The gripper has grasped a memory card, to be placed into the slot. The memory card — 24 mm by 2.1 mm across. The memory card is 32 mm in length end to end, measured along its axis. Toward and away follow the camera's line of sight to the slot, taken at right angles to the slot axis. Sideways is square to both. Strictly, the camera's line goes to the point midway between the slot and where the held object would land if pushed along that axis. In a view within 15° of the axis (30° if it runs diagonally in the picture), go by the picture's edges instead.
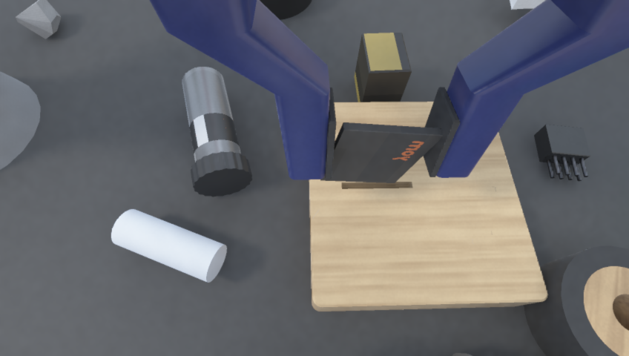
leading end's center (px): [357, 179]
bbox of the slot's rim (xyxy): [341, 181, 412, 189]
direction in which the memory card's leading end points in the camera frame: [-0.15, 0.36, 0.92]
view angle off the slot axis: 27°
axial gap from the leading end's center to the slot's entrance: 8.8 mm
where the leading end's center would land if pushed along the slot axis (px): [354, 190]
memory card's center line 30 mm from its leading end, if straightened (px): [374, 124]
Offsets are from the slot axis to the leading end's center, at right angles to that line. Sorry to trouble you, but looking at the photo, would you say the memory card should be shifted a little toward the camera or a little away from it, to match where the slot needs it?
away
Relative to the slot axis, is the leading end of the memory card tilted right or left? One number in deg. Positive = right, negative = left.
-8
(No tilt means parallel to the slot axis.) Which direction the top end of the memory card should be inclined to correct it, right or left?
It should be inclined to the left.
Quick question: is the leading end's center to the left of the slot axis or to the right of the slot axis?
left
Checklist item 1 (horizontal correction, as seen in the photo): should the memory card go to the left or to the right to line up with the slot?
Right
